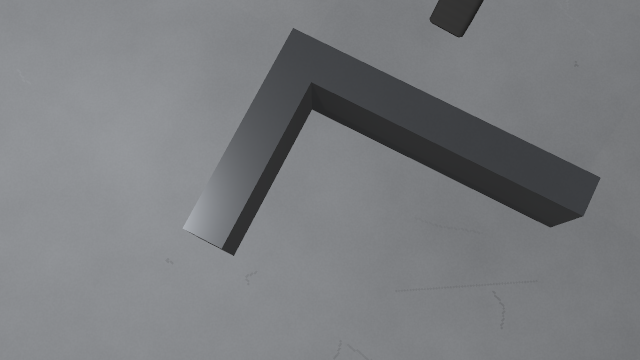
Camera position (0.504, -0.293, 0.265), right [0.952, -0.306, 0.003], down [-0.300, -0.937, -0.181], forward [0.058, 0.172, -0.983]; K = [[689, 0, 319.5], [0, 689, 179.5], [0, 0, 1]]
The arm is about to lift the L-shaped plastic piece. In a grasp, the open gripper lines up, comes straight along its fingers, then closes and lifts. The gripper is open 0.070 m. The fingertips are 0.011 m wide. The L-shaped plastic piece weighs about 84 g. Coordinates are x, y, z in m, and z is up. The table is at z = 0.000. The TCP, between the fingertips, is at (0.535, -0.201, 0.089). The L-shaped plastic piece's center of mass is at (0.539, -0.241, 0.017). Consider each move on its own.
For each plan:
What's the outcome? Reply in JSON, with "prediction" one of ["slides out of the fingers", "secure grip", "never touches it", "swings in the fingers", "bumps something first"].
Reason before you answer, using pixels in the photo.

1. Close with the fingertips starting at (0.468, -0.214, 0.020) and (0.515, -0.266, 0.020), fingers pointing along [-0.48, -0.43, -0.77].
Open fingertips: (160, 128) and (324, 224)
Their height above the table: 0.020 m
Way in: clear.
The fingers overlap it by 0.023 m from their tips.
Width at the pads: 0.015 m
Once gripped, the pads press on it head-on.
Weight: about 84 g
Center of mass: (365, 143)
The pads can hold that.
Answer: {"prediction": "secure grip"}

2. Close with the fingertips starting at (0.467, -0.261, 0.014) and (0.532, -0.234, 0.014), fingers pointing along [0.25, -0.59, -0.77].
Open fingertips: (195, 252) and (340, 131)
Their height above the table: 0.014 m
Way in: a finger hits the L-shaped plastic piece at (299, 62).
Answer: {"prediction": "bumps something first"}
